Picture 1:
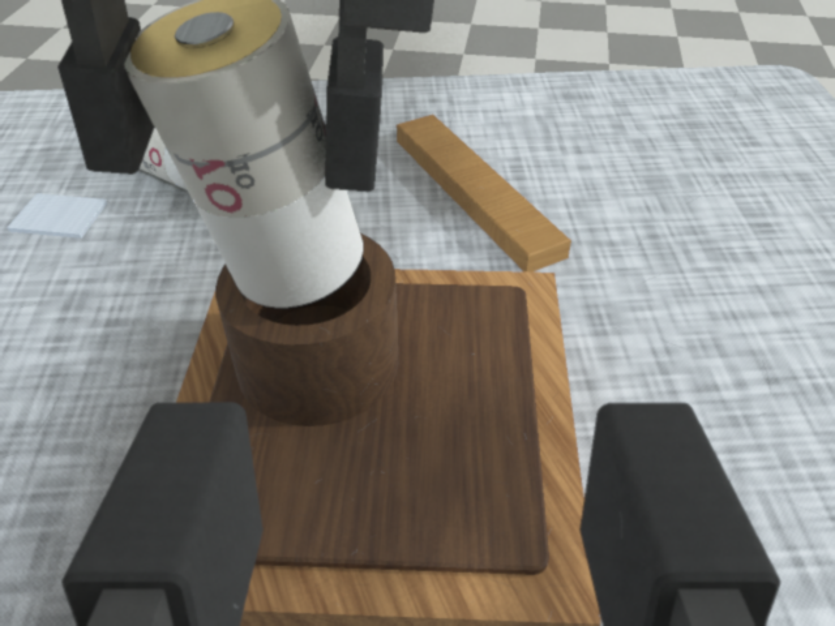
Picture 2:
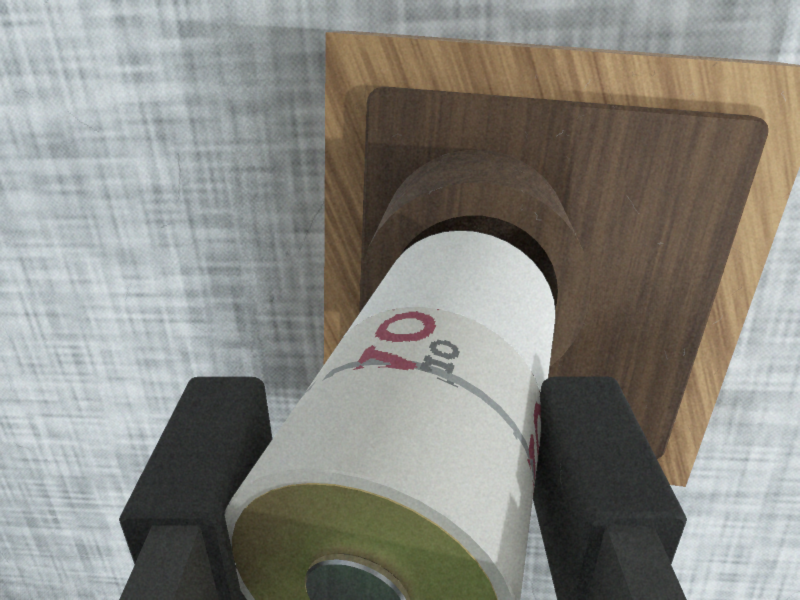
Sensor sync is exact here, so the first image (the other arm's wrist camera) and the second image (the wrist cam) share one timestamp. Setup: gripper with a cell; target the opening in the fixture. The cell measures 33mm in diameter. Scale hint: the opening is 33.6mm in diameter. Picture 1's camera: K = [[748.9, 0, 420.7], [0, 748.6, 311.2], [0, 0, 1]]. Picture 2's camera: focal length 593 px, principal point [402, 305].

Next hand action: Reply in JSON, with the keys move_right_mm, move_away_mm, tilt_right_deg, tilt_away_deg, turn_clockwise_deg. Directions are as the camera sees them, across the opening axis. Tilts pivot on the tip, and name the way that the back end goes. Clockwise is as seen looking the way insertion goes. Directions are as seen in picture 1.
{"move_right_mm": 1.1, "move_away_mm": -0.2, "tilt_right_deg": 10, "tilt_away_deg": 2, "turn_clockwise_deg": 0}
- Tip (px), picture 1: [298, 258]
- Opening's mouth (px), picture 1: [306, 279]
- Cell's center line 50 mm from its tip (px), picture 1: [226, 83]
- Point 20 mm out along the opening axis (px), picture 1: [296, 216]
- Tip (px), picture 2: [466, 310]
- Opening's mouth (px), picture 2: [472, 295]
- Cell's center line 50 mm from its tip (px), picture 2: [389, 510]
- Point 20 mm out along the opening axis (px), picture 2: [471, 344]
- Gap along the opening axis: 7.0 mm
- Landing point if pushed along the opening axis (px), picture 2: [466, 295]
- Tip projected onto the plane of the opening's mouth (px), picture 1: [302, 279]

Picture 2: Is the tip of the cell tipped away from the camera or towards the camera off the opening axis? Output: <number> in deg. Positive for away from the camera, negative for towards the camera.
-4

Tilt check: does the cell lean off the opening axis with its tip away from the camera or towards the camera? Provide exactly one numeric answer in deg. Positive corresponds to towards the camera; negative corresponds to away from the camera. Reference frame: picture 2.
4

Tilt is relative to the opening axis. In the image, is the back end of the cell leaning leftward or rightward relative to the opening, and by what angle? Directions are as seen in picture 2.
Leftward, 10°

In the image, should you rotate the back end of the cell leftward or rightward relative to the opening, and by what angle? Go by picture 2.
Rightward, 10°
